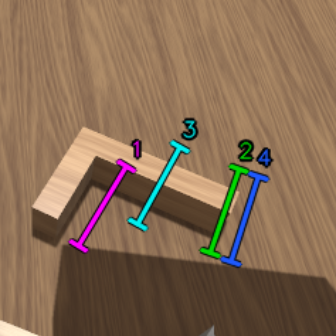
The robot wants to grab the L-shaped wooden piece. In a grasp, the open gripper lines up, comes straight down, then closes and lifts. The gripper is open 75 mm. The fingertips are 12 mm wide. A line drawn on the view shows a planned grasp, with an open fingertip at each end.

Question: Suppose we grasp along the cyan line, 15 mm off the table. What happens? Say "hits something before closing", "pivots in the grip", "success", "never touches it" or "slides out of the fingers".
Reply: success
